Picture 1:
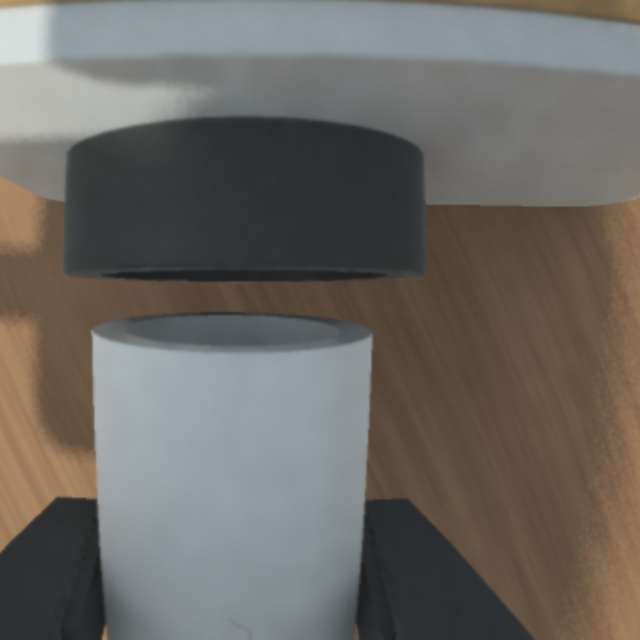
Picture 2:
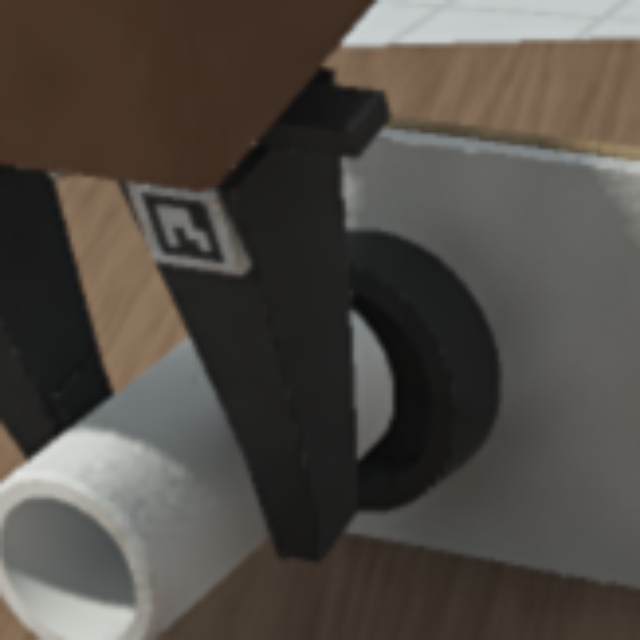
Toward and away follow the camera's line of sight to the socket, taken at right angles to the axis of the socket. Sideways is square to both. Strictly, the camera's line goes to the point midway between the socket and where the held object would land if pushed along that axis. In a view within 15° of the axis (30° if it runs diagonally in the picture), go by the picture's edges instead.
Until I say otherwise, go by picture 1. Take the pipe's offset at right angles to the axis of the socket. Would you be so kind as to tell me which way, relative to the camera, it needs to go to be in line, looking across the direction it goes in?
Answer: Away from the camera

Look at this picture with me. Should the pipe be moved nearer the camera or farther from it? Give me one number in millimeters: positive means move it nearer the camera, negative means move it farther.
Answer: -6 mm

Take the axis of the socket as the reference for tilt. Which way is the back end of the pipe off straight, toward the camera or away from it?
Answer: Away from the camera, by 6°.

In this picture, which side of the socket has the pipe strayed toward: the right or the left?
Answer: It has strayed toward the left.

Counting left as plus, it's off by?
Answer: 2 mm
